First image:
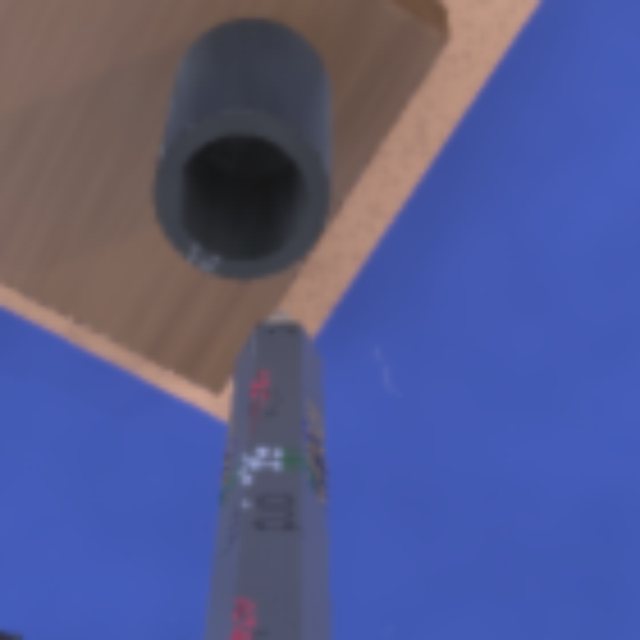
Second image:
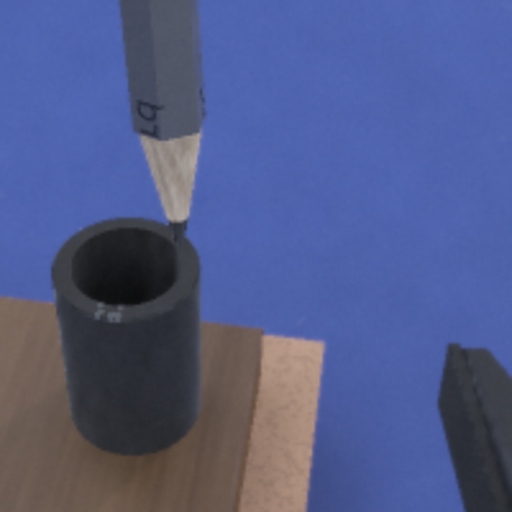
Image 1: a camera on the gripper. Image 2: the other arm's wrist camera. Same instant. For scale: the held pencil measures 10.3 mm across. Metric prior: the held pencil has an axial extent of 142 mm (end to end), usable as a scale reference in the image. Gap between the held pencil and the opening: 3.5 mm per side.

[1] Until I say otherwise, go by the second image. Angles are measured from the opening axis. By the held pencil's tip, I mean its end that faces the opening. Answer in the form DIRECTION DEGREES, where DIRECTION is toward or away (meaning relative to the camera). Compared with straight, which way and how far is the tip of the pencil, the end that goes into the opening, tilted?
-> toward 12

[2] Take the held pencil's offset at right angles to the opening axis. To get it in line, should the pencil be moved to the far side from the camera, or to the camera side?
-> To the far side from the camera, 8.2 mm.

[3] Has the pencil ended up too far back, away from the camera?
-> No

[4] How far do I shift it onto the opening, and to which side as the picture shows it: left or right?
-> 8.2 mm to the left

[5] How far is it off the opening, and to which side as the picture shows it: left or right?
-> 8.2 mm to the right

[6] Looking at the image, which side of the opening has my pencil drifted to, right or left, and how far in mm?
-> Right, 8.2 mm

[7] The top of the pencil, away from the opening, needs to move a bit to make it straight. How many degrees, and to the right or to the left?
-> 3° to the right

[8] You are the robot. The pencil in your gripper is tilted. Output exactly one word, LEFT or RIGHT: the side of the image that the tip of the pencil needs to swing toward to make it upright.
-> LEFT
